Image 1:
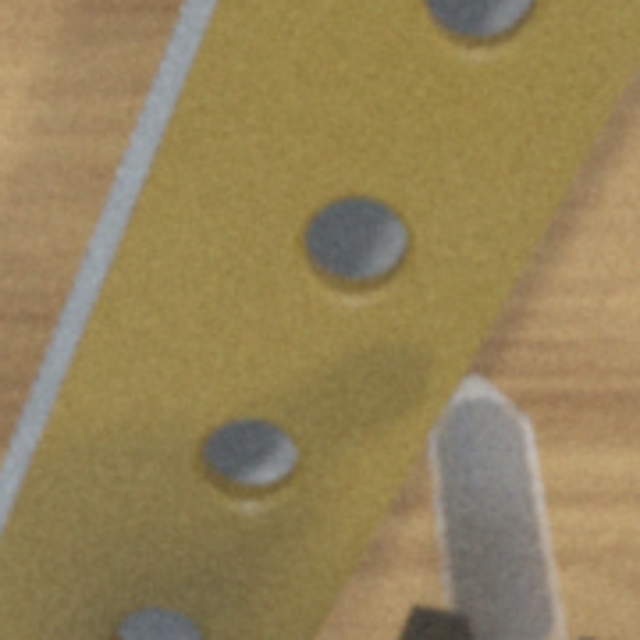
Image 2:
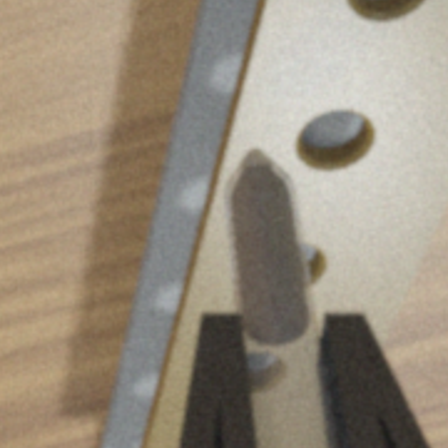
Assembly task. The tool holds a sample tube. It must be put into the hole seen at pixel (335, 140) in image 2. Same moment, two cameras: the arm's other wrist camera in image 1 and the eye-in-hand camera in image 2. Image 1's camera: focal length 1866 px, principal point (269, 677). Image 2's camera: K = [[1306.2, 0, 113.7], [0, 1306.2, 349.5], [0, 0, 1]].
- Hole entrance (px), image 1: (355, 251)
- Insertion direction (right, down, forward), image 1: [0.04, -0.62, 0.78]
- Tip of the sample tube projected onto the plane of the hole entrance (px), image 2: (245, 112)
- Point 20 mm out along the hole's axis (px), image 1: (353, 366)
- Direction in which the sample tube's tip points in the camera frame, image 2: [0.00, -0.70, 0.72]
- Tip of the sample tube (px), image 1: (473, 386)

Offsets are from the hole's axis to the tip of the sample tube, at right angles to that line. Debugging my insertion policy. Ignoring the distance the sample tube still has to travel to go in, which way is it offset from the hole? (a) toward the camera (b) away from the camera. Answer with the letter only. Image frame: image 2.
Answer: a

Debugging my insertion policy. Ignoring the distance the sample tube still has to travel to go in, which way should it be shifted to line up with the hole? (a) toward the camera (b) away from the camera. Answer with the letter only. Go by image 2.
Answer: b
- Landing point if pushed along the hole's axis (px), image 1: (469, 340)
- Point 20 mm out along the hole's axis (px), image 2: (365, 250)
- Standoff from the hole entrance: 8.0 mm

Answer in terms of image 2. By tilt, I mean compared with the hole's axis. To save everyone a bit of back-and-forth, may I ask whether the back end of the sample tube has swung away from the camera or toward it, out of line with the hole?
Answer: Toward

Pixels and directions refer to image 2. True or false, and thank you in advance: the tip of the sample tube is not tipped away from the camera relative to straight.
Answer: False
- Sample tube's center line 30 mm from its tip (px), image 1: (505, 626)
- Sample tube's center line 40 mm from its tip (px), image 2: (285, 392)
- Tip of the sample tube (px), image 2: (254, 155)
